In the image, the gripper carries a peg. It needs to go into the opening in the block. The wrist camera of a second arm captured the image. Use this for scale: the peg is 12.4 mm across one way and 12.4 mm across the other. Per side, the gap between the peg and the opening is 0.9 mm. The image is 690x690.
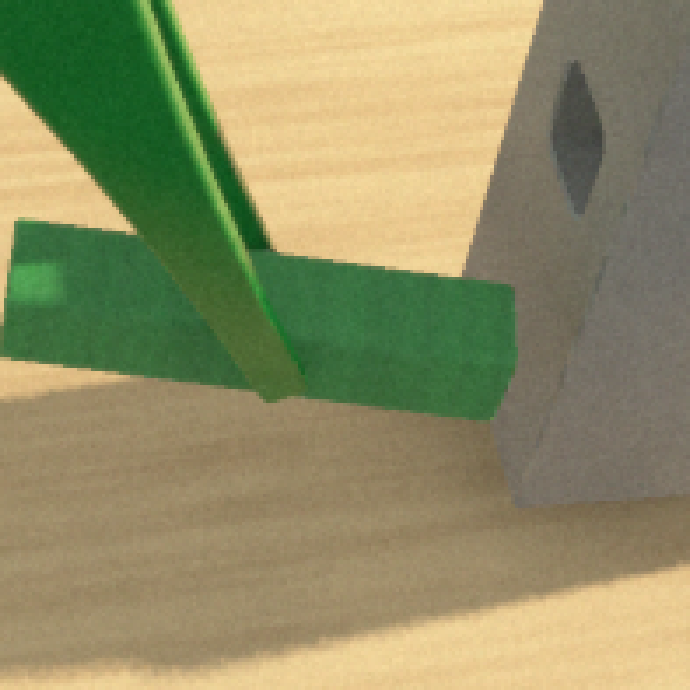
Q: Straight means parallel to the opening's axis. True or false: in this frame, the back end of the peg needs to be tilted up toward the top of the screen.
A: False

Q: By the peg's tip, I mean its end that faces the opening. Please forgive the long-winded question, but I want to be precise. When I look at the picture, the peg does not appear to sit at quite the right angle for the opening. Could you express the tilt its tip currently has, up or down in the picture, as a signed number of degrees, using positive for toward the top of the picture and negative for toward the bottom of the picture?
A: -11°

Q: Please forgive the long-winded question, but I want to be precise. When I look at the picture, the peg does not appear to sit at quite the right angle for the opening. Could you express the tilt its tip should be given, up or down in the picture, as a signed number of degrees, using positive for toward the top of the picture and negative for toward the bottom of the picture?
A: +11°

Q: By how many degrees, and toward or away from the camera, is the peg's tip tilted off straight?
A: 6 degrees, toward the camera.

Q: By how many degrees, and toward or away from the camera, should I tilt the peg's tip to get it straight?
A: 6 degrees, away from the camera.

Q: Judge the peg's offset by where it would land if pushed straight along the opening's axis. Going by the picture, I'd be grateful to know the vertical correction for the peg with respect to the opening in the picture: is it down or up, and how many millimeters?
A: Up, 23.7 mm

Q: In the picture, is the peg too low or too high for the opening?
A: It's too low in the picture.

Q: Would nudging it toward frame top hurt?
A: No
